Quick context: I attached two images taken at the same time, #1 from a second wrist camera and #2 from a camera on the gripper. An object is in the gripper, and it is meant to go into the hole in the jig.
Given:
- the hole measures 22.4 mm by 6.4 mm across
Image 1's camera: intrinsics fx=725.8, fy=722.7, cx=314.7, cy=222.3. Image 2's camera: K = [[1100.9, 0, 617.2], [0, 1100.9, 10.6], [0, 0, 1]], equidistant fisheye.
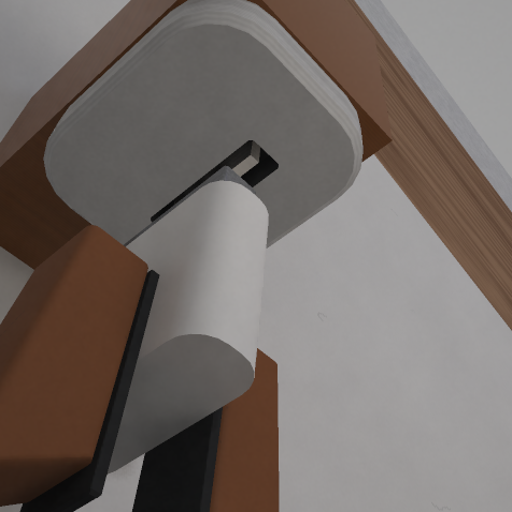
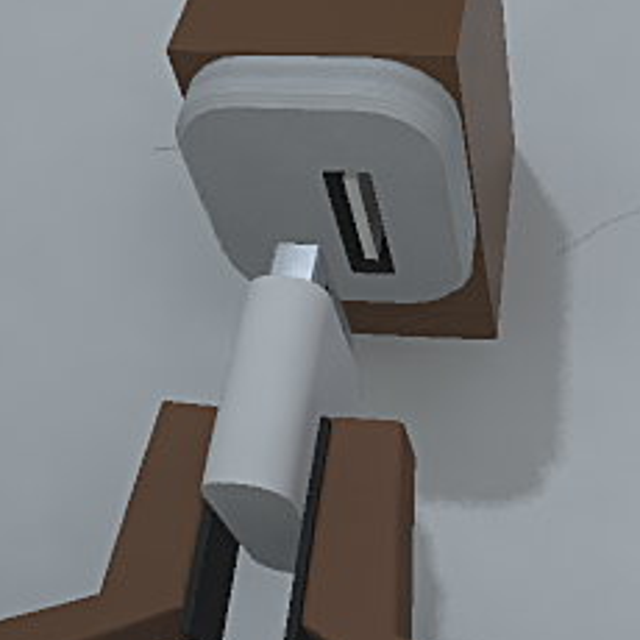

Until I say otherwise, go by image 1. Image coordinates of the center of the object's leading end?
(185, 221)

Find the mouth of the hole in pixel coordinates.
(212, 193)

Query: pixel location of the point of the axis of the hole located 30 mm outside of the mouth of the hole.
(184, 333)

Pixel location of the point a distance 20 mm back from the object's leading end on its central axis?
(160, 323)

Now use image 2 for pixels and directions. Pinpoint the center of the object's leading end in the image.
(317, 293)

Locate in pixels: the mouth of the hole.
(360, 225)

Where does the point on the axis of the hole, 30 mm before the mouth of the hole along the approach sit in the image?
(322, 427)

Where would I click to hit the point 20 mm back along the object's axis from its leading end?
(289, 434)

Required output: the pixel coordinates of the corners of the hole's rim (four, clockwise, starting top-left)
(321, 170), (370, 172), (396, 274), (351, 272)

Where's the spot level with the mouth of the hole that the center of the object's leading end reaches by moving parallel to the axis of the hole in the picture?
(332, 223)

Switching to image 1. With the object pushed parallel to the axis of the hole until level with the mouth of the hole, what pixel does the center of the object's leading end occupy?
(196, 176)

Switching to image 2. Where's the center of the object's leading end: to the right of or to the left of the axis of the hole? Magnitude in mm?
Left, 3.7 mm

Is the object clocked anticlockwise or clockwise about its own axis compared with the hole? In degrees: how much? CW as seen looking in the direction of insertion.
0 degrees
